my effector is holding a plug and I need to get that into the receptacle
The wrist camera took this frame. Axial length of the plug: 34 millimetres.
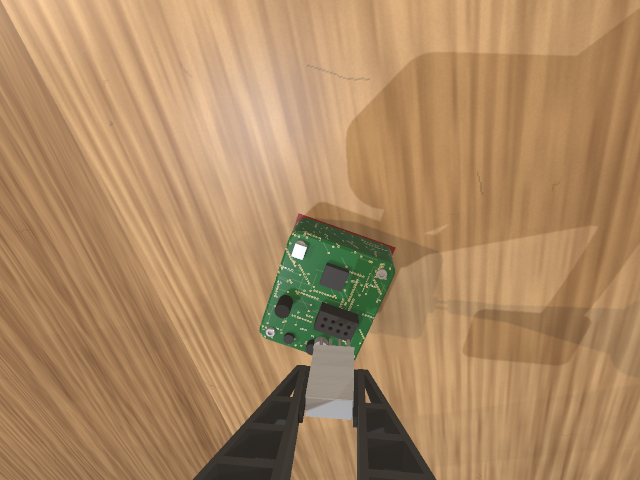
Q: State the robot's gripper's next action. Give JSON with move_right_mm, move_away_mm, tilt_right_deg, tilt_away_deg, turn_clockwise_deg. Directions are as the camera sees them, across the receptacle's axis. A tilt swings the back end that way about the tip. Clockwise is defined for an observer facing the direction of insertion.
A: {"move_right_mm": -0.4, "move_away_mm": -0.7, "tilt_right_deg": 0, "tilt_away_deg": 0, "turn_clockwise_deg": 18}
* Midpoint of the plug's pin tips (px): (335, 343)
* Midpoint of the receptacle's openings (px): (335, 326)
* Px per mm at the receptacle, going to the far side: 2.0
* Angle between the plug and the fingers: 0°
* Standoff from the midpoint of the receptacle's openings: 10.8 mm
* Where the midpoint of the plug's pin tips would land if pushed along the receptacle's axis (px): (336, 328)
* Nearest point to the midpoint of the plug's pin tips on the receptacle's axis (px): (334, 342)
